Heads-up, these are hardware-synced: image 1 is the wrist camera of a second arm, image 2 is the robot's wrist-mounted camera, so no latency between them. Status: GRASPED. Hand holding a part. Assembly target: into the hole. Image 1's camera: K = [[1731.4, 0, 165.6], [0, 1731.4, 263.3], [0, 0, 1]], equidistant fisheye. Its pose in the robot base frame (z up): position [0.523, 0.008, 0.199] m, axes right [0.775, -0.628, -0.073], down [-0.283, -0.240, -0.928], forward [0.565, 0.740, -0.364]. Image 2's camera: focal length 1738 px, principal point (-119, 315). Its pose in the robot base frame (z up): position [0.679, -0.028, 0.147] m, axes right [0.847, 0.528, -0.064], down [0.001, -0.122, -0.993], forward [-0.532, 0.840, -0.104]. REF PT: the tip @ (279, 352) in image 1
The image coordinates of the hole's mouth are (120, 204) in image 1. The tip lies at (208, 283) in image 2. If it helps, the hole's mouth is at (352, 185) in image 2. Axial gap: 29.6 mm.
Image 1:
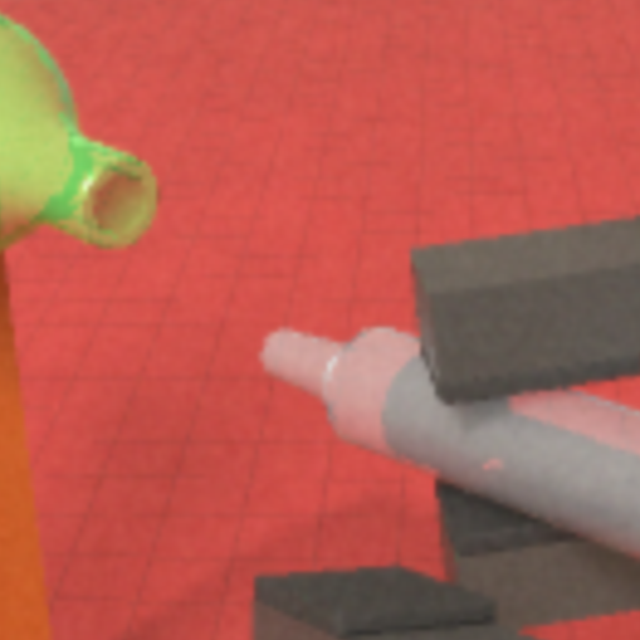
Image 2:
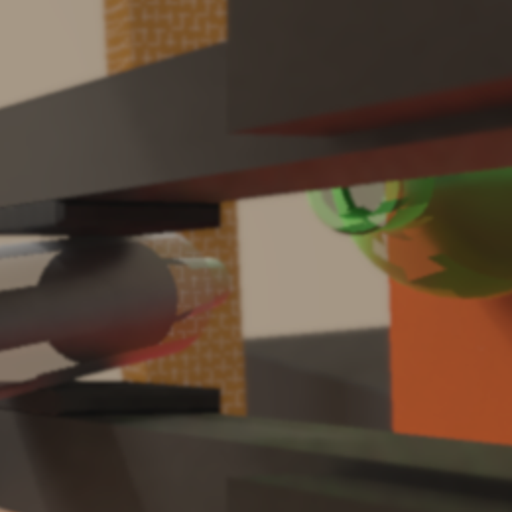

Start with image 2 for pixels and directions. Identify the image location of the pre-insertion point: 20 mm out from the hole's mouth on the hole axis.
(275, 198)

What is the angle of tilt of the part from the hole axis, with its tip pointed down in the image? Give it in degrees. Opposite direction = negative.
+2

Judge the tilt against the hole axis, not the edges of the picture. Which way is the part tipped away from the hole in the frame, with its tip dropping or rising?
dropping

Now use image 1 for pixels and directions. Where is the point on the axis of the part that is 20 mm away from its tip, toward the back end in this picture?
(434, 409)

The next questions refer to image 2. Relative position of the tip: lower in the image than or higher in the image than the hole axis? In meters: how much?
0.0063 m lower

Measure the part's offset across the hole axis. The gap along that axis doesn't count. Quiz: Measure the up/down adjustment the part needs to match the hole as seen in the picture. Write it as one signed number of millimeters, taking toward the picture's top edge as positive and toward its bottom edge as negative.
+6.3 mm

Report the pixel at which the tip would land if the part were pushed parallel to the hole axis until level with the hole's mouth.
(329, 252)

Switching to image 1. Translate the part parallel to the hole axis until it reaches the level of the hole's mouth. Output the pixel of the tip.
(105, 270)

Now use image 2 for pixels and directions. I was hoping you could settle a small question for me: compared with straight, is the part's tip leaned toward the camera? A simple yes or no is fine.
No

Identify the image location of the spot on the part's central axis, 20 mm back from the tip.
(113, 300)

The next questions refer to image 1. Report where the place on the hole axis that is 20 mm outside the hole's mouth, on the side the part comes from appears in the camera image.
(235, 251)

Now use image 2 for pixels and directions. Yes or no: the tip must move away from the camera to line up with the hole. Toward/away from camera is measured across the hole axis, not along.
no

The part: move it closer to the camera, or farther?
Closer
